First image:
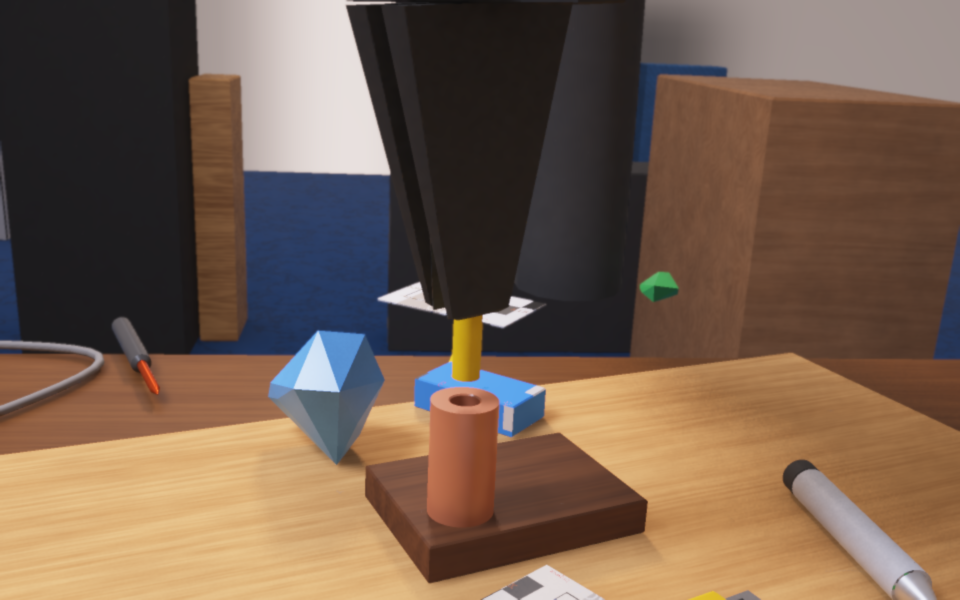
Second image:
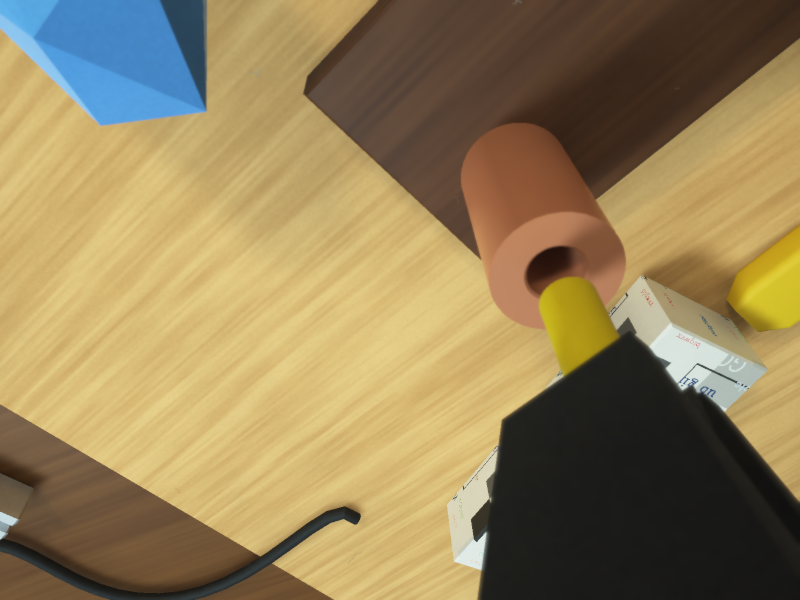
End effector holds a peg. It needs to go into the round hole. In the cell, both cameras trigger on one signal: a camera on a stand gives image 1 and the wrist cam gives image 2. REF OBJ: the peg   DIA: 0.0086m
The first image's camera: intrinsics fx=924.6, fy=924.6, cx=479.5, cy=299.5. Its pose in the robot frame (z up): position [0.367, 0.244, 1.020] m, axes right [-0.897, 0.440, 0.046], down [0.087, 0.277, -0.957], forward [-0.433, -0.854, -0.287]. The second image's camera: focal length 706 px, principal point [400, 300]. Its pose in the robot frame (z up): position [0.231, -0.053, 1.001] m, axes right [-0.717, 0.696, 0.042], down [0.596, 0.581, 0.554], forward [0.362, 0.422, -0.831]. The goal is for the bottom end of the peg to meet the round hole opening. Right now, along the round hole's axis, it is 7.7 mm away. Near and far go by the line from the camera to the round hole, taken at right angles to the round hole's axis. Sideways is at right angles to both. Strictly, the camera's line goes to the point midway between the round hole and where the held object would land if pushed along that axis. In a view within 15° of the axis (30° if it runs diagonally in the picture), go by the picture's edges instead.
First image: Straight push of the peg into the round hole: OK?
Yes. It's lined up and straight, so guide it straight in.
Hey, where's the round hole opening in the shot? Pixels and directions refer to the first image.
[465, 400]
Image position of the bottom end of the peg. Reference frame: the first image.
[465, 376]
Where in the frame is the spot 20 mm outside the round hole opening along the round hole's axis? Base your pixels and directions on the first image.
[467, 338]
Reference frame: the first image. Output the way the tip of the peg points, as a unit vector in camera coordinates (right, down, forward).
[-0.05, 0.96, 0.29]
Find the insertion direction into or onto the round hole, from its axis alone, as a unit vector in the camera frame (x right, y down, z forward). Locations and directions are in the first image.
[-0.05, 0.96, 0.29]
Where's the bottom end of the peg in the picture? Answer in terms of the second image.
[568, 301]
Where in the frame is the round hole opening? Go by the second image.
[557, 273]
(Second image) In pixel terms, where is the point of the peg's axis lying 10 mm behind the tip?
[586, 343]
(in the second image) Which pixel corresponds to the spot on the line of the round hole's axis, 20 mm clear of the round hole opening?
[591, 353]
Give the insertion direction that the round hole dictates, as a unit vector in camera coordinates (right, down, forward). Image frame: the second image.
[-0.04, -0.55, 0.83]
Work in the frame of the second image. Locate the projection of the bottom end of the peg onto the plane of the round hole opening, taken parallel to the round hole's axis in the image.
[556, 274]
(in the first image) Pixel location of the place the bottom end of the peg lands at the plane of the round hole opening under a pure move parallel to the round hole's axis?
[464, 400]
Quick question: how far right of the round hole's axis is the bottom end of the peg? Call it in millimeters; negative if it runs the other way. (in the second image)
-0.1
